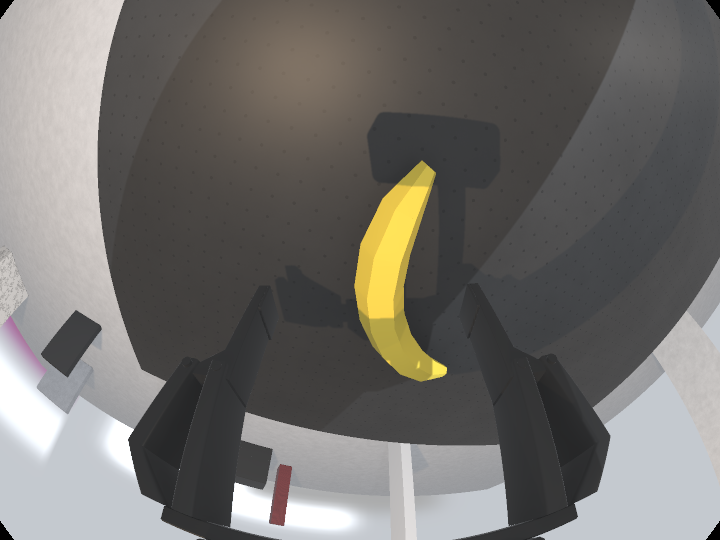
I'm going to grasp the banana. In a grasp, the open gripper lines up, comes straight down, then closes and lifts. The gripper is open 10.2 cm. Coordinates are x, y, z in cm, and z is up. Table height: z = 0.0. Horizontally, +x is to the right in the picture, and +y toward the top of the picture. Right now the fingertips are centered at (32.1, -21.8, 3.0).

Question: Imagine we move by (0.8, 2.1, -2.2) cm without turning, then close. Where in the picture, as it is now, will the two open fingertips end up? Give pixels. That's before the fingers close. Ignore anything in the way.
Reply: (292, 248) and (472, 246)

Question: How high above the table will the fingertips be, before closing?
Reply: 0.8 cm

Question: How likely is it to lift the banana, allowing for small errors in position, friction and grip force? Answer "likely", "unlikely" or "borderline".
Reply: likely
